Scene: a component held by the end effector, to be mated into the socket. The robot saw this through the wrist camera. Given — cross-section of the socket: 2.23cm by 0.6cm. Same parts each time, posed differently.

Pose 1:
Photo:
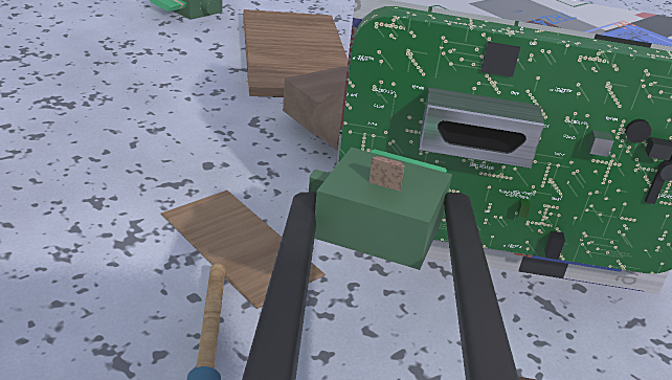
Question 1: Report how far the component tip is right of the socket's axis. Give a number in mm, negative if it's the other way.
-18.0

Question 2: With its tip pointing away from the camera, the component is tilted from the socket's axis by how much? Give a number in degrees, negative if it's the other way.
+2.8

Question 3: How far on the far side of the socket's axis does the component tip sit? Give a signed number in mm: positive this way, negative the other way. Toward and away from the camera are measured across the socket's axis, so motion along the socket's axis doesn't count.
+3.6

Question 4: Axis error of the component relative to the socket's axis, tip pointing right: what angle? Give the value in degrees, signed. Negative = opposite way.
+12.9
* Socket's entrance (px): [480, 138]

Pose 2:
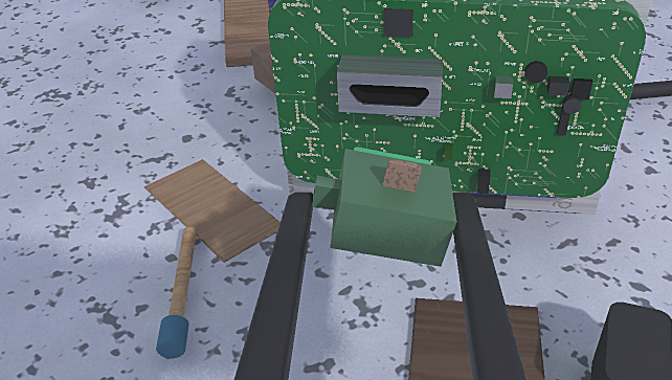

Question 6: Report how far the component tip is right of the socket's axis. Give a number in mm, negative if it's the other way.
+3.1

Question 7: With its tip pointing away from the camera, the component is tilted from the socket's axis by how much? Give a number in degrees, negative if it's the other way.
+5.8

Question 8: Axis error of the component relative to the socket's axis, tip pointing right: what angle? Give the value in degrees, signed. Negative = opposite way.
-4.5
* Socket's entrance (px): [389, 95]

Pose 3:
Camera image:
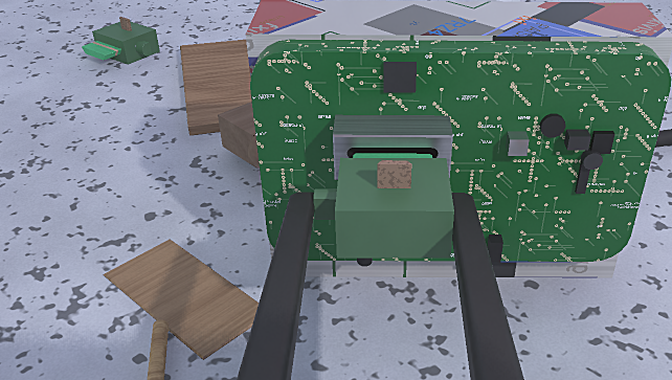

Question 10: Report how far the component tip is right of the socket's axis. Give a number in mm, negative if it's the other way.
0.0

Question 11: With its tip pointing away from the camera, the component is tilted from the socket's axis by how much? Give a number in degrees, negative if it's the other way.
0.0

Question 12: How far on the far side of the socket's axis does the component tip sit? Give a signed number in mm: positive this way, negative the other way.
0.0

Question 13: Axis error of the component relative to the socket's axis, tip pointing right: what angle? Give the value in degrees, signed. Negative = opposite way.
0.0
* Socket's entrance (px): [392, 158]

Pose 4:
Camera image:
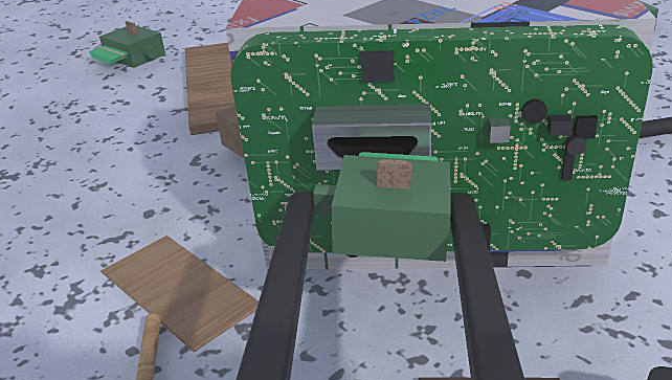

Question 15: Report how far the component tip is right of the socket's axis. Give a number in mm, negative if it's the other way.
+6.6

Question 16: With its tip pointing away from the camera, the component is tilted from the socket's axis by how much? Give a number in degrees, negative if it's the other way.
+0.4

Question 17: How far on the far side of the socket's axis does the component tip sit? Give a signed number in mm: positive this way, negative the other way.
+2.0

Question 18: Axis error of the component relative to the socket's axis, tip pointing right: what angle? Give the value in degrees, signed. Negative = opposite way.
+3.2
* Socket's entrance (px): [372, 148]

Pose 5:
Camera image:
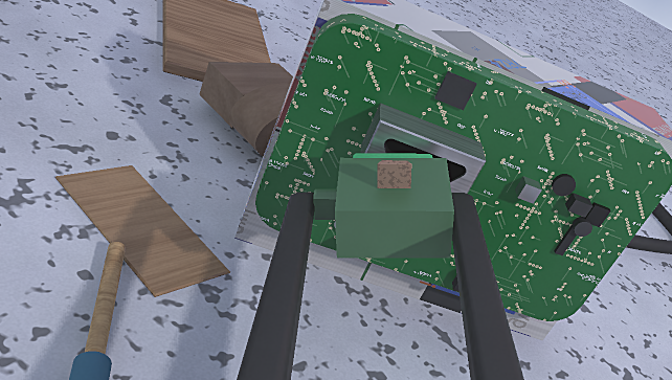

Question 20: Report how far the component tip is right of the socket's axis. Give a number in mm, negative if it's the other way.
-7.7

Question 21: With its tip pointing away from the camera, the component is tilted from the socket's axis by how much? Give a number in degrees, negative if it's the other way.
-3.0

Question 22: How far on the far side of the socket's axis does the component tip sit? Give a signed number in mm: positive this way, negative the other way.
-3.0
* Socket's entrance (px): [423, 162]

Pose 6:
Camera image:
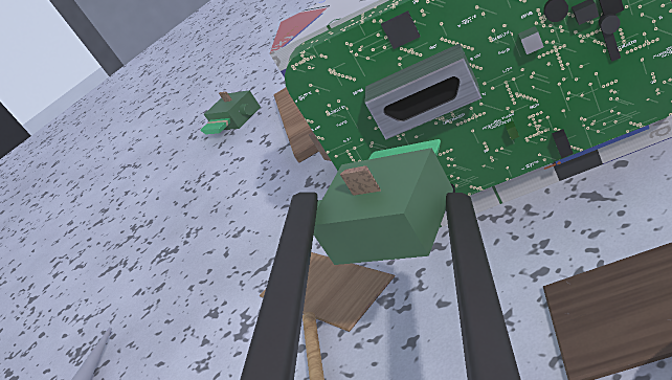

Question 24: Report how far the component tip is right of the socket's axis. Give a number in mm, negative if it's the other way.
-4.9

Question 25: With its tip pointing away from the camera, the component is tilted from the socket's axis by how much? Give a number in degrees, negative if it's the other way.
-8.6

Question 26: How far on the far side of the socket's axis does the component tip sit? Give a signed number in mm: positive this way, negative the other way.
+0.8

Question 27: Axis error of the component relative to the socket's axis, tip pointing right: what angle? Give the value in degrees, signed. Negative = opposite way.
+19.3
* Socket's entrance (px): [423, 101]

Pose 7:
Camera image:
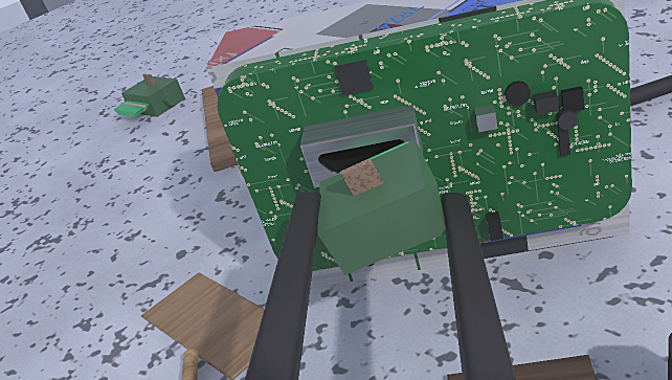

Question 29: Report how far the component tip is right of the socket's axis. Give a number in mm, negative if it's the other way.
+3.6

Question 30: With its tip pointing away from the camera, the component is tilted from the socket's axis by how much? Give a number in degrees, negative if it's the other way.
+1.8

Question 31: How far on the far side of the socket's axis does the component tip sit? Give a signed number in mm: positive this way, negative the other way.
-1.0

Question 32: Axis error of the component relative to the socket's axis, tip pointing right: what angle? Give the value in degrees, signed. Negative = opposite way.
-3.1
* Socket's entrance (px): [362, 157]

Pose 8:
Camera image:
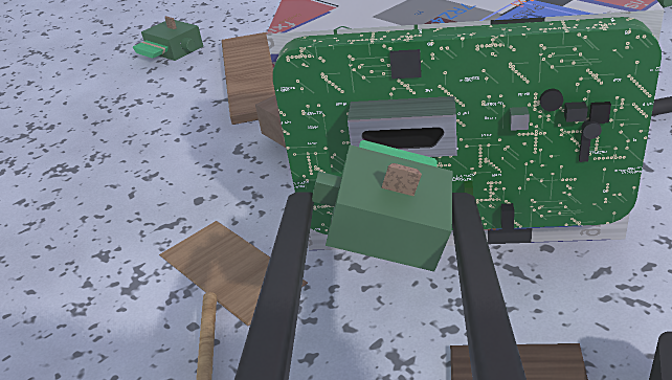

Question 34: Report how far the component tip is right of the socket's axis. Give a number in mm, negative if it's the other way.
-1.3

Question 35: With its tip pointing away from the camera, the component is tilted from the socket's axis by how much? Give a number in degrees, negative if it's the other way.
-2.4

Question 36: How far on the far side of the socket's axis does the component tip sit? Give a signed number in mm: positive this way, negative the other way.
-6.5

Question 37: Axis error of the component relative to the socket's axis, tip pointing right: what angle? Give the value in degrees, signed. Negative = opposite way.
+2.5
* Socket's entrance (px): [403, 139]
